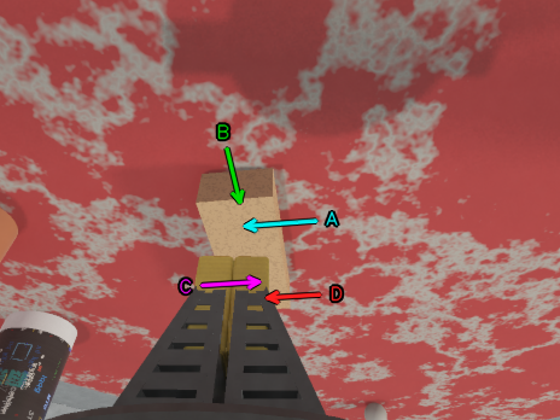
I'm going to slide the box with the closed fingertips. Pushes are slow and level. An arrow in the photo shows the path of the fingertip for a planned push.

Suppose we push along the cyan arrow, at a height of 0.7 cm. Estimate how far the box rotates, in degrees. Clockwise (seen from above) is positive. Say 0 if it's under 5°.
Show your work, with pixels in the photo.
The push goes from (315, 220) to (245, 226).
In the photo, it goes mostly left.
The center of mass is at (251, 248). Projected to the push's height, it's at (251, 242).
The push's line passes above the center of mass.
Pushing left, above the center of mass, turns it counterclockwise.
Answer: -28
